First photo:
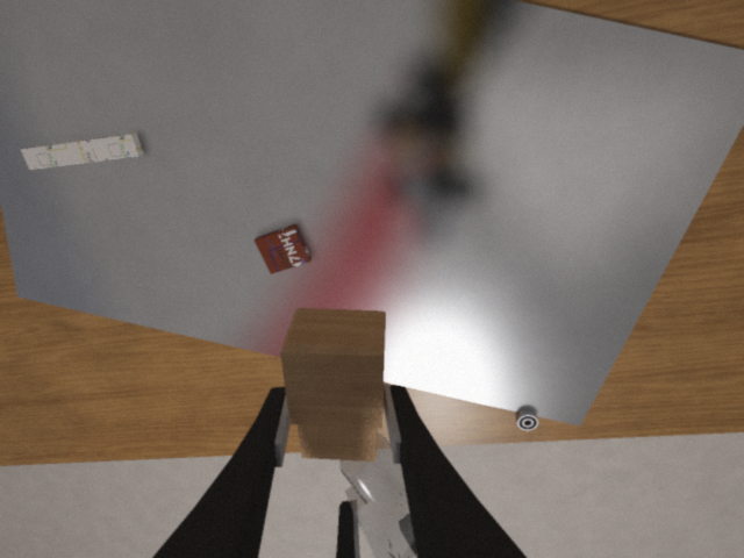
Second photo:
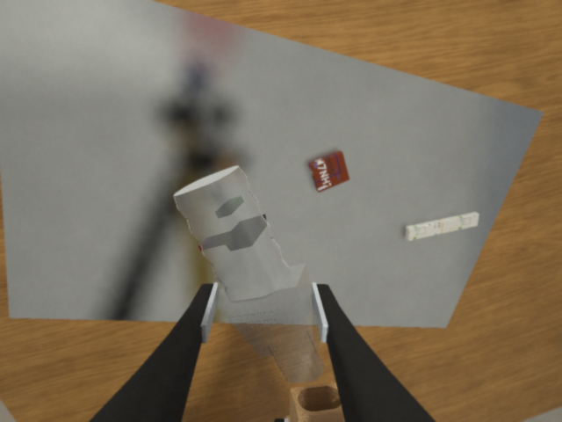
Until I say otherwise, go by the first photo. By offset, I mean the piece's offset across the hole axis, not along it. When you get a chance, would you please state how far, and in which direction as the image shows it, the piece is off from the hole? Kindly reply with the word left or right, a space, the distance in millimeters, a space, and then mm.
right 6.2 mm

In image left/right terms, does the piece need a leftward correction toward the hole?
Yes

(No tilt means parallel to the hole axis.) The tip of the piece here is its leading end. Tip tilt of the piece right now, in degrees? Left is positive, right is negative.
+24.3°

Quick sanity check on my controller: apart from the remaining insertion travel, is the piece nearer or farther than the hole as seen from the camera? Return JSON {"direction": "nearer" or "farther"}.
{"direction": "farther"}

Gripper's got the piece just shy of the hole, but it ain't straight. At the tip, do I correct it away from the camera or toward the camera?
Toward
